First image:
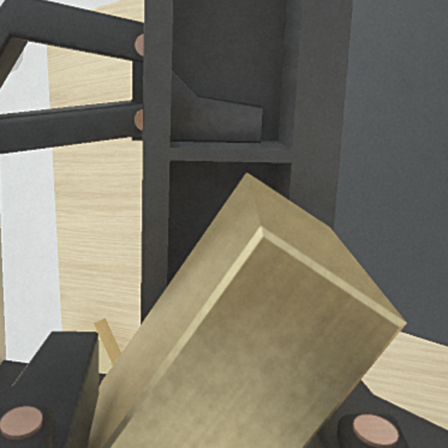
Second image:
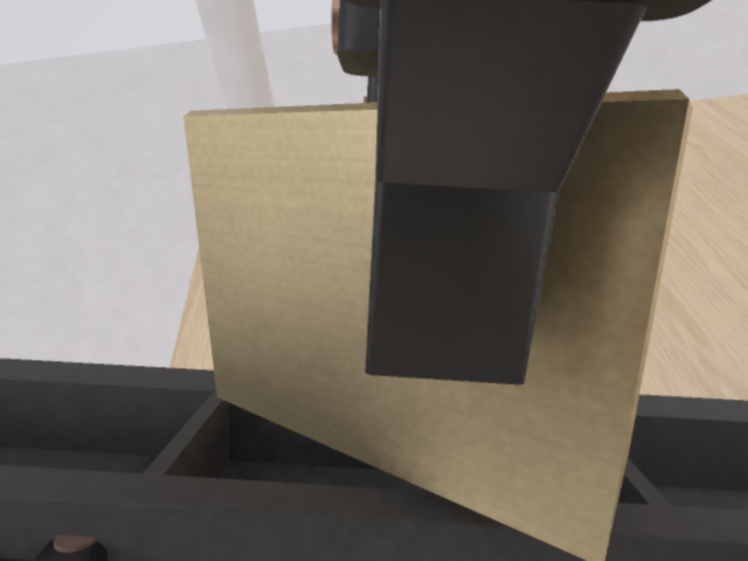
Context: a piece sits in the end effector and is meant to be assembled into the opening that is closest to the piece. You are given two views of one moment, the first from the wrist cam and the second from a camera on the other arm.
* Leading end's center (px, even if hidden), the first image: (210, 306)
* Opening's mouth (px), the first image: (224, 300)
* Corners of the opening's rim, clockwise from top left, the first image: (169, 160), (291, 162), (274, 427), (163, 424)
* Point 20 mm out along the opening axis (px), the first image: (237, 354)
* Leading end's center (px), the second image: (401, 427)
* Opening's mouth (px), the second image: (401, 438)
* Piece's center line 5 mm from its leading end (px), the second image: (402, 395)
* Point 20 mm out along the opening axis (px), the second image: (409, 305)
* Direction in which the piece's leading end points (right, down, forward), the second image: [0.01, 0.95, 0.30]
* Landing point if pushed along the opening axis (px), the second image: (400, 450)
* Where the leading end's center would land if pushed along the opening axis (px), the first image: (208, 298)
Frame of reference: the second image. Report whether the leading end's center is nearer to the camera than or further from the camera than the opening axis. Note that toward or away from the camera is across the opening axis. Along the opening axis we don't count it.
Nearer
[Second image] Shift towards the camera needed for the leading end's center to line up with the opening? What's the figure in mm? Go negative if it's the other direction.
-3.3
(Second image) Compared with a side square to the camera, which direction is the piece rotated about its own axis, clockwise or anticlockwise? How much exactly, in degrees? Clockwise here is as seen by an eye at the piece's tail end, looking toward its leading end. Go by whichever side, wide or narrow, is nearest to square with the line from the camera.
29.7° clockwise
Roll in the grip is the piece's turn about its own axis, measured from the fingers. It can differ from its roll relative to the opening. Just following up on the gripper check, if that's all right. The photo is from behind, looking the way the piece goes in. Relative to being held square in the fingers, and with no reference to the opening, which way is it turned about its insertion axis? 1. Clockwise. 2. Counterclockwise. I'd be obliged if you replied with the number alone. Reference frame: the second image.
1
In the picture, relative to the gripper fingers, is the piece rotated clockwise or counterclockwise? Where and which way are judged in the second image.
It's rotated clockwise.
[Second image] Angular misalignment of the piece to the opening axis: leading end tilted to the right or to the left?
Right
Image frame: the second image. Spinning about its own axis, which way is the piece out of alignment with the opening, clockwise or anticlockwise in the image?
It's out clockwise.
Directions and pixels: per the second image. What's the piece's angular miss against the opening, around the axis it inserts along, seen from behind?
31.6 degrees clockwise
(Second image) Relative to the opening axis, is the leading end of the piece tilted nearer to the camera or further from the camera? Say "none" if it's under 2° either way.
Further
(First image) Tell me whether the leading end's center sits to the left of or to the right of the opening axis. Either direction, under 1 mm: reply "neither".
Left
